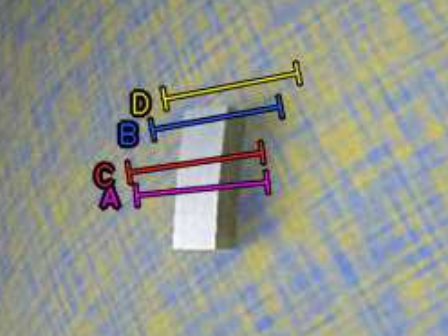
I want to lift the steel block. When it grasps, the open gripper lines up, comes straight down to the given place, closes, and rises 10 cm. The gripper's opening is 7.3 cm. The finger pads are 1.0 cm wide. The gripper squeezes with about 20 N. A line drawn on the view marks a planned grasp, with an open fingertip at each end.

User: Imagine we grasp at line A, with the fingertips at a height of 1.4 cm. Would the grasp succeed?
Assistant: Yes
